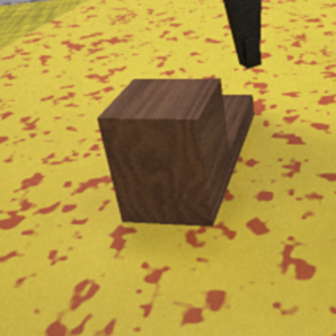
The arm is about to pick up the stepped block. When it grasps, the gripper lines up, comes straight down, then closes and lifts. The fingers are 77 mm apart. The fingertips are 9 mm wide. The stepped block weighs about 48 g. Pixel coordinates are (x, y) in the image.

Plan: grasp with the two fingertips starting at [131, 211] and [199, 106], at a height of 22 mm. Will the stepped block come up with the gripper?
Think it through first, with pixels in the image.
Way in: clear.
The fingers overlap it by 23 mm from their tips.
Width at the pads: 34 mm
Once gripped, the pads press on it head-on.
Weight: about 48 g
Center of mass: [183, 143], 13 mm horizontally from the middle of where it's gripped
The pads can hold that.
Answer: Yes.
